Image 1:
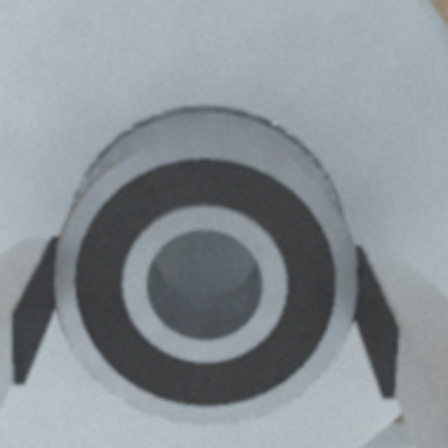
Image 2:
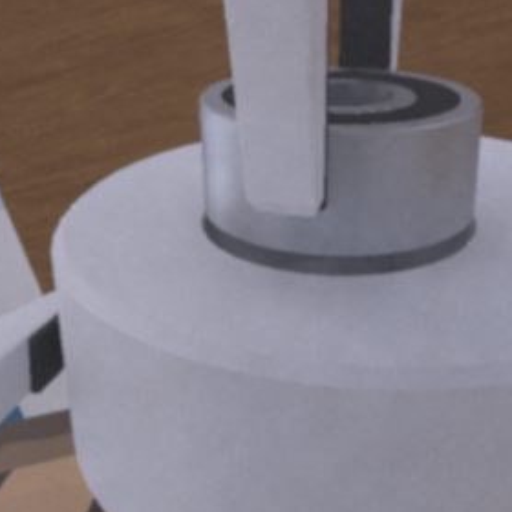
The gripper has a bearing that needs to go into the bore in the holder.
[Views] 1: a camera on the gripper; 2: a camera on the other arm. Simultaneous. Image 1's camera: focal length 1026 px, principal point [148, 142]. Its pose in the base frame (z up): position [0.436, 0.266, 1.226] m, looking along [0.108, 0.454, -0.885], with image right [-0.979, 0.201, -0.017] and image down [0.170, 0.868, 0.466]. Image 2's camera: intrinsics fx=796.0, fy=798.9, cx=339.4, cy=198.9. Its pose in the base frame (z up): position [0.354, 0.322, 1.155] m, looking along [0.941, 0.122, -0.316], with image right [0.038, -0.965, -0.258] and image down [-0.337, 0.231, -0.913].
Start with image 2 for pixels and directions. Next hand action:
It's lined up and straight, so push it straight in.
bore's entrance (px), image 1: [205, 242]
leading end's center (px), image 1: [205, 247]
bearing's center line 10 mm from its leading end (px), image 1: [204, 275]
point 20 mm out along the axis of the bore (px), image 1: [204, 302]
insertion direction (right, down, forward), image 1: [0.06, -0.21, 0.98]
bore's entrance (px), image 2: [339, 216]
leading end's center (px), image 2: [339, 200]
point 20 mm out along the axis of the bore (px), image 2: [342, 52]
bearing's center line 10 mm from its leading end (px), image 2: [341, 120]
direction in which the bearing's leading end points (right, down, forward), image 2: [-0.02, 0.94, 0.35]
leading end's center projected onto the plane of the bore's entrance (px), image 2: [339, 216]
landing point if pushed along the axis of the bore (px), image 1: [205, 242]
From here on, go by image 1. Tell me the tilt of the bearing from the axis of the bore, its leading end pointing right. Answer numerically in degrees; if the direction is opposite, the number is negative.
0
